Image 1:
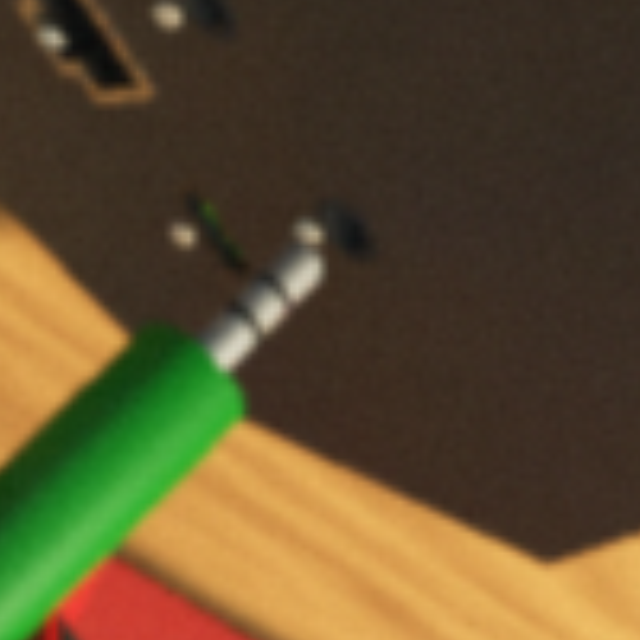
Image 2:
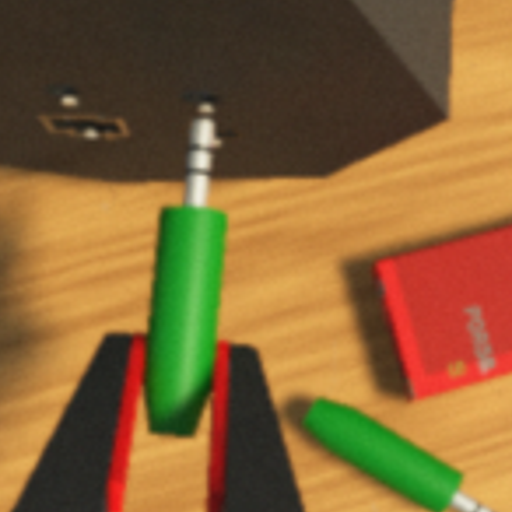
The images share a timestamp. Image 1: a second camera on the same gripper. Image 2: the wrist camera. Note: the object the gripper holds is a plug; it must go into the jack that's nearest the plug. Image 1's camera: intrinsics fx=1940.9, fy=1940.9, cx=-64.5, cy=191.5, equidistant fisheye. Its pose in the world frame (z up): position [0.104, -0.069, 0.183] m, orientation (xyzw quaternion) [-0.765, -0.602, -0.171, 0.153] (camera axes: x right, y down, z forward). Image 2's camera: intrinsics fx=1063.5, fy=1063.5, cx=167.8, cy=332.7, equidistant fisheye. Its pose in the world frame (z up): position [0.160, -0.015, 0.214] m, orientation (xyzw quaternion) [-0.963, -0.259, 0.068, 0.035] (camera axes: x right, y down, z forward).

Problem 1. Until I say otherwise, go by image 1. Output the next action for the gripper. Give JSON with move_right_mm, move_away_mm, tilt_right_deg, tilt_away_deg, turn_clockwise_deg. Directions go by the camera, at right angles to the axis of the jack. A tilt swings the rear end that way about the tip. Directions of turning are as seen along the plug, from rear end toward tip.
{"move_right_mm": 0.9, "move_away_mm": -2.2, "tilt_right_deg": 0, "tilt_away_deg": 0, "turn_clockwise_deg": 0}
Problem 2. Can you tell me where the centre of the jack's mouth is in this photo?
(347, 230)
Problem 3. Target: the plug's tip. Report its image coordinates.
(307, 255)
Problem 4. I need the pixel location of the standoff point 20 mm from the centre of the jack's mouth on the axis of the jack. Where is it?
(179, 402)
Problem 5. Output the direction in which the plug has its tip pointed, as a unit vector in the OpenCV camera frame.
[0.70, -0.61, 0.37]
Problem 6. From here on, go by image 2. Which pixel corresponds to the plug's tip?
(202, 120)
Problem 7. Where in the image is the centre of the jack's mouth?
(202, 98)
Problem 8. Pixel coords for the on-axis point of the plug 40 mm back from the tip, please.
(176, 390)
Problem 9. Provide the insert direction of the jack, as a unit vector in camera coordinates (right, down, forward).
[0.10, -0.99, 0.09]
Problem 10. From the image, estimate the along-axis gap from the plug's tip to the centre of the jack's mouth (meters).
0.0028 m
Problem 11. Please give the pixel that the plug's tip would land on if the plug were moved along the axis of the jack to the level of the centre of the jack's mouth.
(204, 103)
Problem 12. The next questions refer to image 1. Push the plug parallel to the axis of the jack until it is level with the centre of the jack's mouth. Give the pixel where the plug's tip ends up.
(330, 232)
